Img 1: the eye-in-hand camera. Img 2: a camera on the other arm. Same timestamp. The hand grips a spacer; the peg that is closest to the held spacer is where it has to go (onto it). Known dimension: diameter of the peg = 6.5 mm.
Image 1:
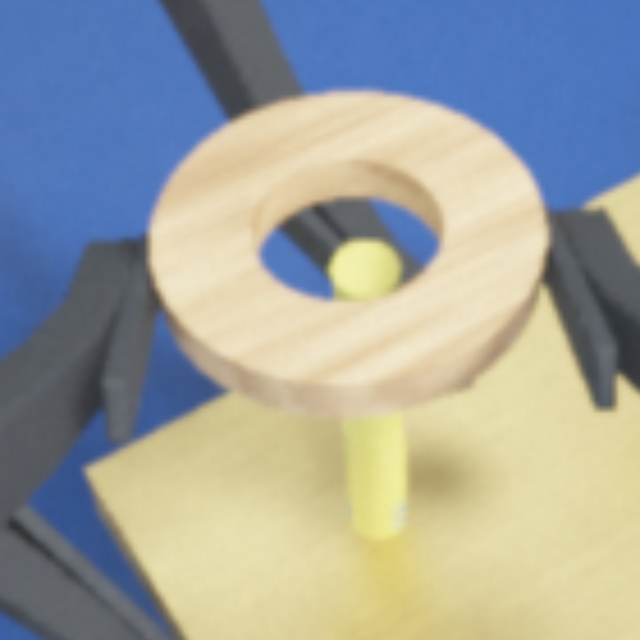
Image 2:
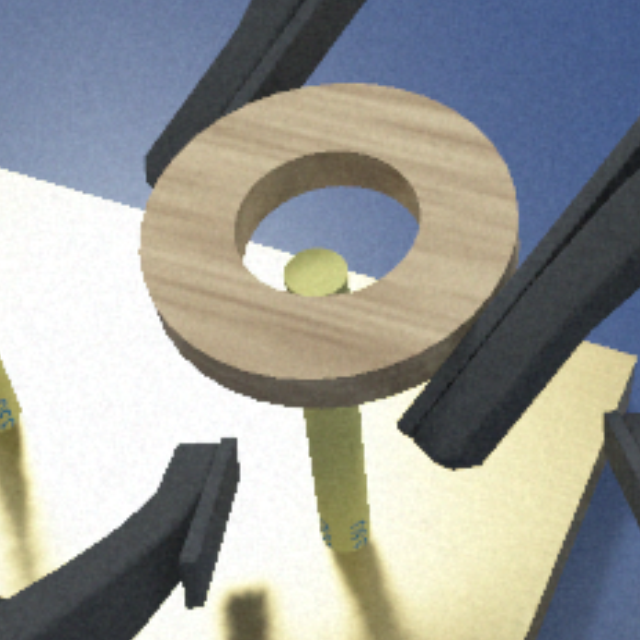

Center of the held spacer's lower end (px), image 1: (349, 264)
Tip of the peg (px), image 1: (365, 268)
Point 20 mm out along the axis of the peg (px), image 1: (358, 131)
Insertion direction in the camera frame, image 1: [0.03, 0.59, 0.81]
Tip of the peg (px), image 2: (315, 272)
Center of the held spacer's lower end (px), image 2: (334, 255)
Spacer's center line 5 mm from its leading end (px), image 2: (327, 221)
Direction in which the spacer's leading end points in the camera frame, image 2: [0.08, 0.51, 0.85]
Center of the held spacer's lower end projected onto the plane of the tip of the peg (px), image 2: (336, 273)
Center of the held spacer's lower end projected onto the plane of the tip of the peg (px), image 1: (350, 281)
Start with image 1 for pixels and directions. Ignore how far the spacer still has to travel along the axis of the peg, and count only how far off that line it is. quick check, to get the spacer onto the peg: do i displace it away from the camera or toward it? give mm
away from the camera, 1.5 mm
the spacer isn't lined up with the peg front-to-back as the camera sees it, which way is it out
forward, toward the camera
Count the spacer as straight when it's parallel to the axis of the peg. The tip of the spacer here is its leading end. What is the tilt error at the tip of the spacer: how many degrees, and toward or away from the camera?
5° toward the camera
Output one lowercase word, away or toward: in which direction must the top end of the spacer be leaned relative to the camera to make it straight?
toward
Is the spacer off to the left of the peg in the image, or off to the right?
It's off to the left.
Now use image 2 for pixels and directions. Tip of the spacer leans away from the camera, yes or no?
Yes
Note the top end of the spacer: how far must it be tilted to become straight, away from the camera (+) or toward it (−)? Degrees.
3°
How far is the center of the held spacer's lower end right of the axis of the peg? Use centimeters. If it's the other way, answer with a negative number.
0.20
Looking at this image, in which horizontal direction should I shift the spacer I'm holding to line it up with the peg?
To the left.
